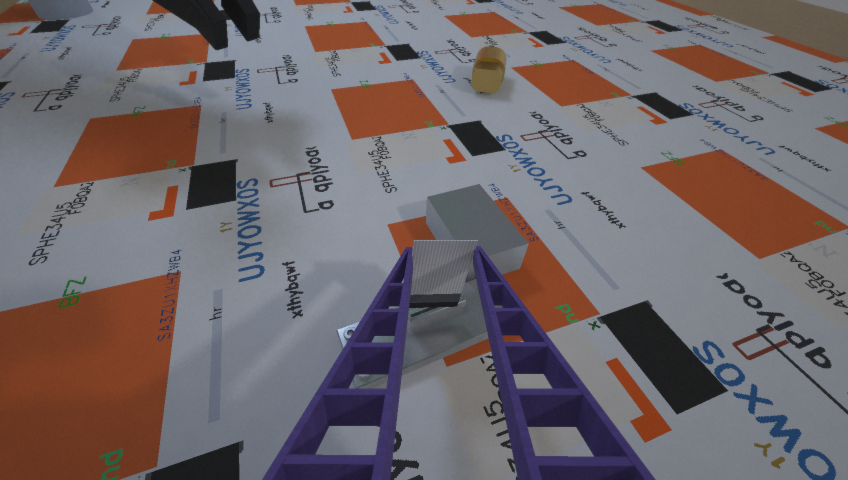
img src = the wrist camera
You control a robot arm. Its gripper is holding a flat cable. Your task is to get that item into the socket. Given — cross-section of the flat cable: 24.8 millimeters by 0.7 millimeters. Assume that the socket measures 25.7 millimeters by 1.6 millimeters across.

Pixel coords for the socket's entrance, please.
[436, 306]
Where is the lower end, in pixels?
[430, 306]
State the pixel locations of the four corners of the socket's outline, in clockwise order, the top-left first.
[410, 314], [459, 295], [460, 298], [411, 316]
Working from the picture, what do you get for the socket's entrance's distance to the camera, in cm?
17.4 cm
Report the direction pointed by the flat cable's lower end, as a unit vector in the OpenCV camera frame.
[-0.12, 0.70, 0.70]
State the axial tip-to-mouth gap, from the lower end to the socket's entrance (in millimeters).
4
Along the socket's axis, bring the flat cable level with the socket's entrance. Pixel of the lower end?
[430, 311]
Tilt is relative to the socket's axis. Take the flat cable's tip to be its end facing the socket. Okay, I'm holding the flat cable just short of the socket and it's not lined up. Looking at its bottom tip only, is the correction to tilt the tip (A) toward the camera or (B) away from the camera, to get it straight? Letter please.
B
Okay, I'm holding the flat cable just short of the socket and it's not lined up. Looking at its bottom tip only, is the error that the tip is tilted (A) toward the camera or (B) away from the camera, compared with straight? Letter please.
A
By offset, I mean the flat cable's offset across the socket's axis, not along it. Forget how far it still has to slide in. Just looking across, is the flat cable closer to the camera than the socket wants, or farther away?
closer
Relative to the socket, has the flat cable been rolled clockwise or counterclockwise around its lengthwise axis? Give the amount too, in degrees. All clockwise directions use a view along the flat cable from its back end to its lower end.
18° clockwise
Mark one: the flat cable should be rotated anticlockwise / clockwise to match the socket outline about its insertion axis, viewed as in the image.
anticlockwise
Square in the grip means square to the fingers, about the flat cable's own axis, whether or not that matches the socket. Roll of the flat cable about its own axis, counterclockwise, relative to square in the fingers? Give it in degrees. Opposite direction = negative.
+8
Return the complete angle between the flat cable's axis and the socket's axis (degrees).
6
